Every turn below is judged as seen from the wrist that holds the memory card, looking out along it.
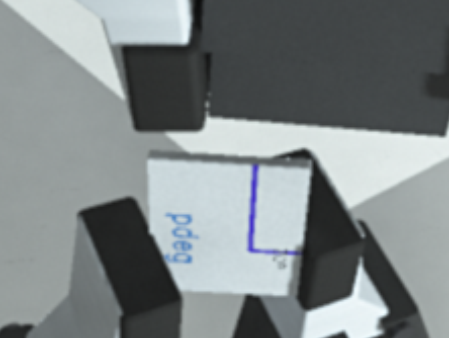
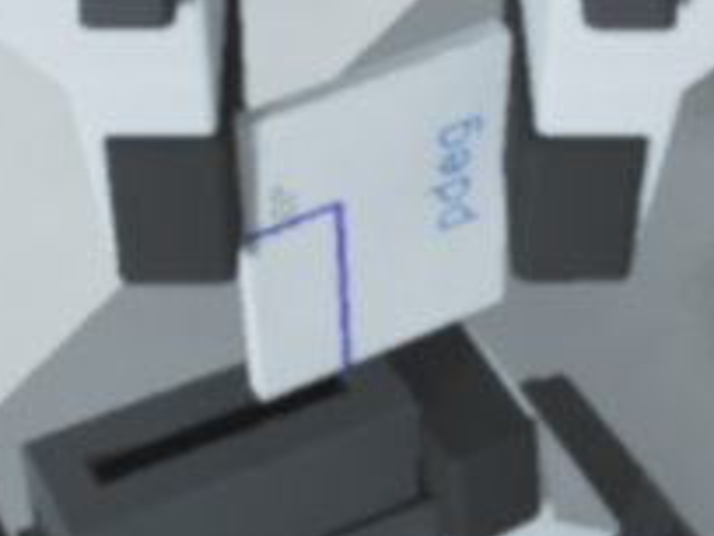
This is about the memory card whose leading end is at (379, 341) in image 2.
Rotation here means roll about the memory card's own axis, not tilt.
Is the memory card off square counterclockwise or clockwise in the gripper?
Counterclockwise
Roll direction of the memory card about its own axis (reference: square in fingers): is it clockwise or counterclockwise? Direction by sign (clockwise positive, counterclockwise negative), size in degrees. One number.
-27
